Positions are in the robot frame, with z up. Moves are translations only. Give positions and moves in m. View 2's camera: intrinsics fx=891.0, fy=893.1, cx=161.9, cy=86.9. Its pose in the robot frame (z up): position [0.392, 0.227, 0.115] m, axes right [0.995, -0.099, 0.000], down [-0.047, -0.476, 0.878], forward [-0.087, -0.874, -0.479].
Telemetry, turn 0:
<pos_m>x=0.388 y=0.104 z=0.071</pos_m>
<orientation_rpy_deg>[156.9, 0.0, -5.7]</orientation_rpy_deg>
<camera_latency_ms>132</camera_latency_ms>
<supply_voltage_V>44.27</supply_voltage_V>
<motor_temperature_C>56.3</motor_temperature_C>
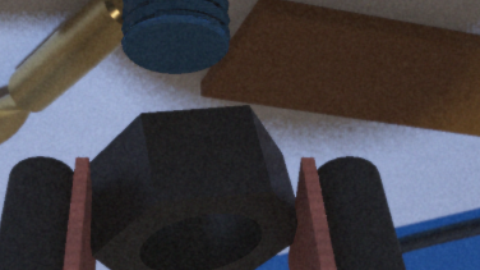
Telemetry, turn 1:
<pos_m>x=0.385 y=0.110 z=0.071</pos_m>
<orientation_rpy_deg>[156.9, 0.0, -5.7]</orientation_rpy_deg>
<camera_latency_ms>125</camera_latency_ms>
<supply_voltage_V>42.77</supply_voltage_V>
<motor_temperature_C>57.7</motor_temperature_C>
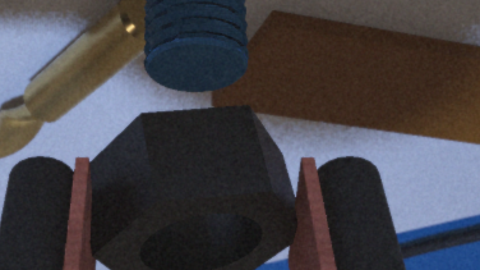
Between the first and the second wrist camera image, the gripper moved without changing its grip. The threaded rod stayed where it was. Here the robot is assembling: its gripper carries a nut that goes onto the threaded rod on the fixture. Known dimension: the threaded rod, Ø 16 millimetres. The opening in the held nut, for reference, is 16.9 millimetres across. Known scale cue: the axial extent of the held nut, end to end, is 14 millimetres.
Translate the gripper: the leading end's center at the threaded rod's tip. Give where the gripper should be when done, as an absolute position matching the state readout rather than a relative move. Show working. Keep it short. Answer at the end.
Now at x=0.385 y=0.110 z=0.071
Move by x=0.002 y=0.001 z=-0.014
x: 0.385 + 0.002 = 0.387
y: 0.110 + 0.001 = 0.111
z: 0.071 - 0.014 = 0.057
Answer: x=0.387 y=0.111 z=0.057

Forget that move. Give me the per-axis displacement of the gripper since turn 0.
x=-0.003 y=0.006 z=0.000

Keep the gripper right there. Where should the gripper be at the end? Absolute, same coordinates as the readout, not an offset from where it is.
x=0.385 y=0.110 z=0.071
